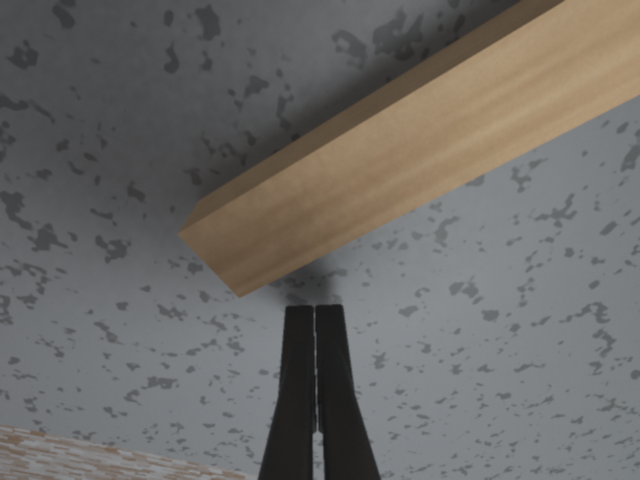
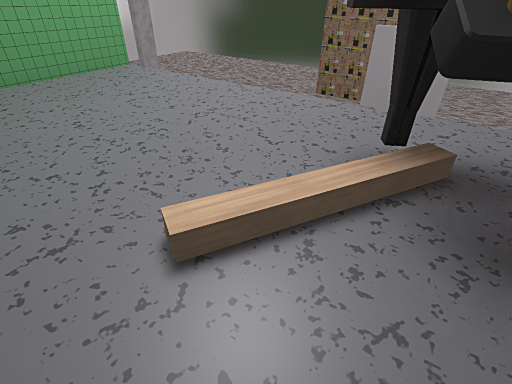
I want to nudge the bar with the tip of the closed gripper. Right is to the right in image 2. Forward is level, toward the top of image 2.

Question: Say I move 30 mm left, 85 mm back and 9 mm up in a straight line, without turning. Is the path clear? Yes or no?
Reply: No
